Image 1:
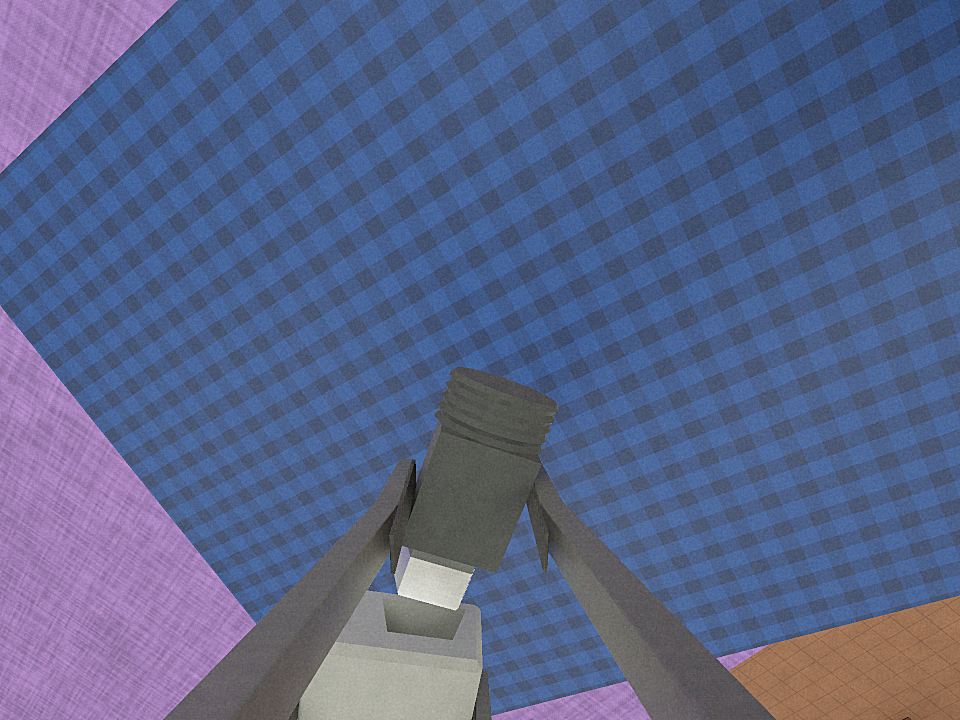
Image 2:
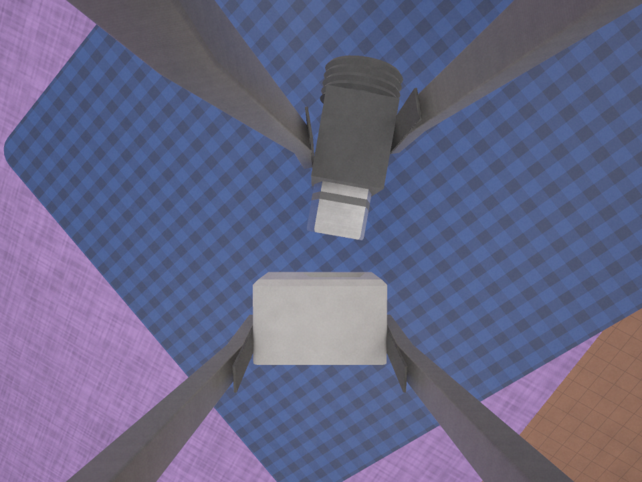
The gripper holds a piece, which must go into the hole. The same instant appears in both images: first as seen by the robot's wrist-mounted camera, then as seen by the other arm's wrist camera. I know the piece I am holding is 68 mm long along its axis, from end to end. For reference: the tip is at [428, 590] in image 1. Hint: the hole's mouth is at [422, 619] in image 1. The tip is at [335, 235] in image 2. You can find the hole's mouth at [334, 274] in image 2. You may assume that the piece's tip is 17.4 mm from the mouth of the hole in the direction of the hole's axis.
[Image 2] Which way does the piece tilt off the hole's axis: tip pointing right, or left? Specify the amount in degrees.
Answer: 10° left
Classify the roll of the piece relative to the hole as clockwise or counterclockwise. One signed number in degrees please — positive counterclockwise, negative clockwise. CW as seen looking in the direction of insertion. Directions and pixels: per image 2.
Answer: 1
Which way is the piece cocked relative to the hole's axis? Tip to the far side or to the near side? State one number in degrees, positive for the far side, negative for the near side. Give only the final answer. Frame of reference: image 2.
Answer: -1
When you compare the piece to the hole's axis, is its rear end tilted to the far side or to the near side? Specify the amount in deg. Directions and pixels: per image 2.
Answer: 1° to the far side
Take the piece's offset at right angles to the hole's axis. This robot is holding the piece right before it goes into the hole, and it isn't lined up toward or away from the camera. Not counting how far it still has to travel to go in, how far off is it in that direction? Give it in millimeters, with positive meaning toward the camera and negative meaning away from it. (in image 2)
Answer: +7.4 mm
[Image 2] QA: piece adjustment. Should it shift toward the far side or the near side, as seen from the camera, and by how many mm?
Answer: Far side, 7.4 mm
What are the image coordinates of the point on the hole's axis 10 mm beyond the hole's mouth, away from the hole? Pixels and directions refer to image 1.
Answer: [426, 592]
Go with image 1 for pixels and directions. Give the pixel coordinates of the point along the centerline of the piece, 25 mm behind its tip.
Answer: [455, 520]
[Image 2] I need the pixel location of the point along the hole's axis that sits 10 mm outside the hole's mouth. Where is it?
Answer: [334, 252]
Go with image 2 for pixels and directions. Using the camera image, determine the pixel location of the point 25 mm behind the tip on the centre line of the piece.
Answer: [346, 175]
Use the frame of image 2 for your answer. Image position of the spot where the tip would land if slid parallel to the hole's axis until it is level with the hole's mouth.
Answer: [335, 277]
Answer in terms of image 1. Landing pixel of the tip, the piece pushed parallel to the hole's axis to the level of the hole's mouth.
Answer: [419, 638]
